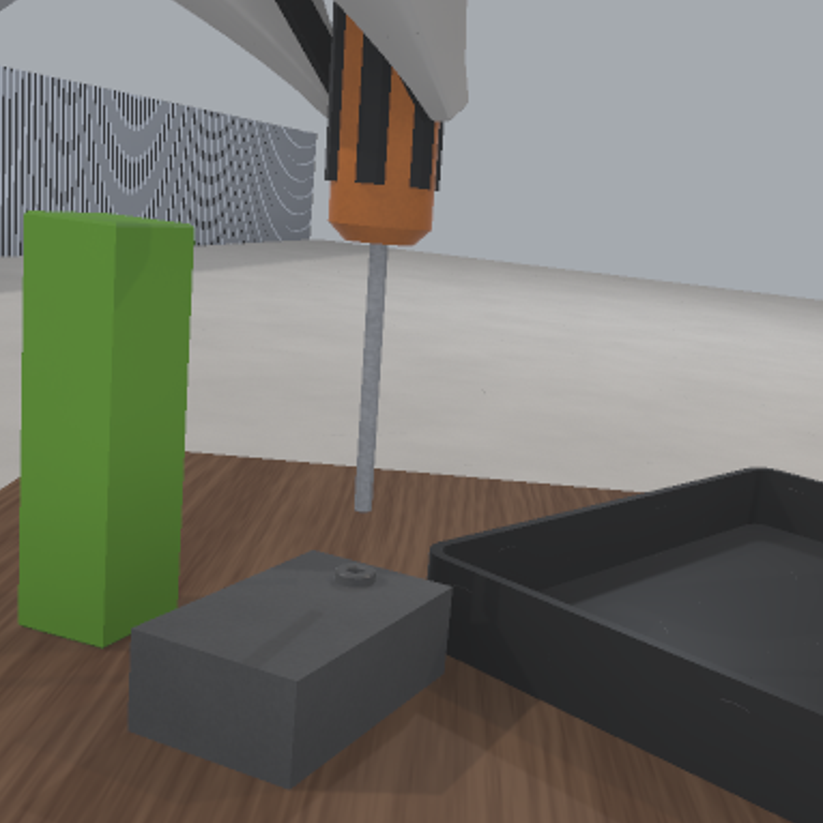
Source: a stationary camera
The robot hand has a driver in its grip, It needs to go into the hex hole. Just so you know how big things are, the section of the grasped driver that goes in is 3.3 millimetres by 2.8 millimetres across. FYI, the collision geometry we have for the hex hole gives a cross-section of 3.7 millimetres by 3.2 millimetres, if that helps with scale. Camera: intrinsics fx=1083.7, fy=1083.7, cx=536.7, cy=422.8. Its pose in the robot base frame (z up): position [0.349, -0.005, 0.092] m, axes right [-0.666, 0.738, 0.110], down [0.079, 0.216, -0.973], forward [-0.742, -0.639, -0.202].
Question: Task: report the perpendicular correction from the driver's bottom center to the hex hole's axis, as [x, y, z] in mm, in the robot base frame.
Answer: [0.5, -0.1, 0.0]

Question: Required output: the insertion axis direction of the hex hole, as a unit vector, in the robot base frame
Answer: [0.00, 0.00, -1.00]

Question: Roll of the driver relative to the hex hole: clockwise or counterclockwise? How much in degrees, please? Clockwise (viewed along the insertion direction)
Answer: Can't tell exactly from this view: somewhere between 42.0 degrees clockwise and 15.0 degrees counterclockwise. A closer look or another angle would help.

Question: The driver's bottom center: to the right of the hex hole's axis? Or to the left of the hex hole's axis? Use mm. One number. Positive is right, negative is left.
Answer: 0.4

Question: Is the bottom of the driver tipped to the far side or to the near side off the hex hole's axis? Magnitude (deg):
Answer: near side, 0.9 degrees

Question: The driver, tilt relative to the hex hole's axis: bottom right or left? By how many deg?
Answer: right, 1.1 degrees
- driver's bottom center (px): (362, 510)
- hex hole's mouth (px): (355, 569)
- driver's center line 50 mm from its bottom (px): (379, 241)
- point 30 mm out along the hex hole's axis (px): (368, 415)
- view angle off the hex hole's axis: 69.9 degrees
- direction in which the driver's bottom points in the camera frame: [-0.09, 0.98, 0.19]
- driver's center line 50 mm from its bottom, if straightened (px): (384, 242)
